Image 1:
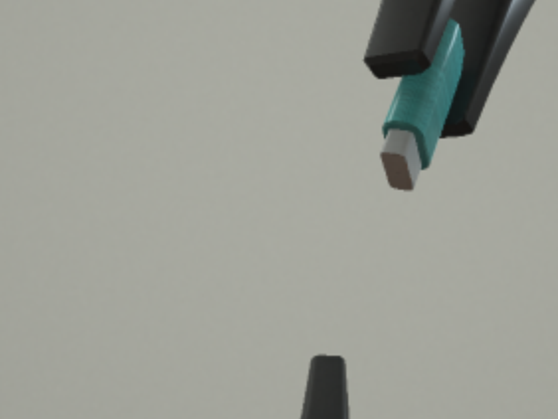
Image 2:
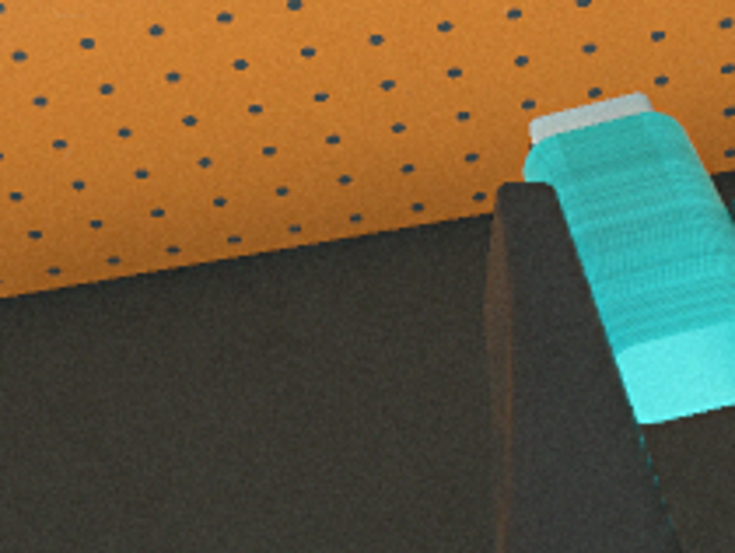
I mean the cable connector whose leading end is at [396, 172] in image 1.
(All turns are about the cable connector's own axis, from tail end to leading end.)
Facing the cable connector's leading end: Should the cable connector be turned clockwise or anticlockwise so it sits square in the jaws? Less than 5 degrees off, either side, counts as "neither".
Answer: Anticlockwise
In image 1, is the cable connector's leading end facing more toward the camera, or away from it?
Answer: Toward
